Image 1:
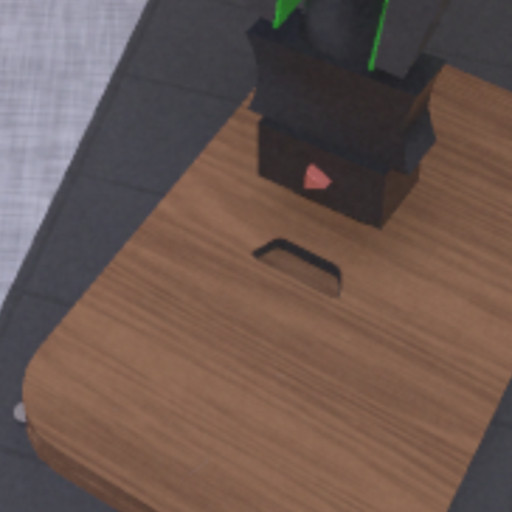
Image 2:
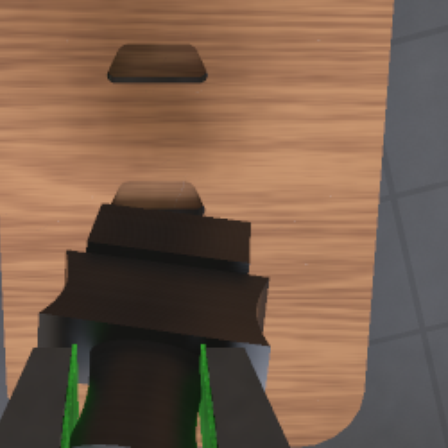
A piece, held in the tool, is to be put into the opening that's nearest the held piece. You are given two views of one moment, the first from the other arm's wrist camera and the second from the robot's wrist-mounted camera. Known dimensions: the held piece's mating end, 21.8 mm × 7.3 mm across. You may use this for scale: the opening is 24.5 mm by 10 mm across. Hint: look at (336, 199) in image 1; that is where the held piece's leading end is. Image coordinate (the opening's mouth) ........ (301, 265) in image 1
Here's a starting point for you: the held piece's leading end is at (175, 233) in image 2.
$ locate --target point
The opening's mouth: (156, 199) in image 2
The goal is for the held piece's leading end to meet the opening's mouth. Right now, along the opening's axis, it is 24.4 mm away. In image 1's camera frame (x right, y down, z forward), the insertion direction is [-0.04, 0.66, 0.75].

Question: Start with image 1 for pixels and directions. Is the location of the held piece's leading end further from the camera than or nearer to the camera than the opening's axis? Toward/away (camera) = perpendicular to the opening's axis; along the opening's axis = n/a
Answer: Further
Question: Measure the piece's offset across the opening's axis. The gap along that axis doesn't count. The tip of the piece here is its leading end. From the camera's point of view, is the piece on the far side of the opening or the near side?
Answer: The far side
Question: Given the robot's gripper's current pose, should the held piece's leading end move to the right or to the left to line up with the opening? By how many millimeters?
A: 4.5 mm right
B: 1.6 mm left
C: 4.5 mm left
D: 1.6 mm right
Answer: C
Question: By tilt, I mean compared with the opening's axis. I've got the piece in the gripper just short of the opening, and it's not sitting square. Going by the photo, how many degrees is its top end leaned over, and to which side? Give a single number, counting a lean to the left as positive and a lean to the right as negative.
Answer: 8°
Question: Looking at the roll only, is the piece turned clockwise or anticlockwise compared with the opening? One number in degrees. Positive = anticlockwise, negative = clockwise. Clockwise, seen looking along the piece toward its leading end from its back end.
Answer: -4
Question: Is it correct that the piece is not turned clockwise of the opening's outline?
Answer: No
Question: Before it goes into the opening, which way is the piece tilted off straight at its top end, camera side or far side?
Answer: Far side
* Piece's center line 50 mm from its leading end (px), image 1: (344, 30)
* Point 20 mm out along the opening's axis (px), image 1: (312, 214)
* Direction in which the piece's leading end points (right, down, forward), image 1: [0.07, 0.72, 0.69]
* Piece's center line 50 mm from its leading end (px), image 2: (147, 377)
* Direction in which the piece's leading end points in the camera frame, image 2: [0.14, -0.25, 0.96]
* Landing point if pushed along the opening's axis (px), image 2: (171, 186)
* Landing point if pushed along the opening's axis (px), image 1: (321, 261)
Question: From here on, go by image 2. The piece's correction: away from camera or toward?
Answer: Away from the camera.
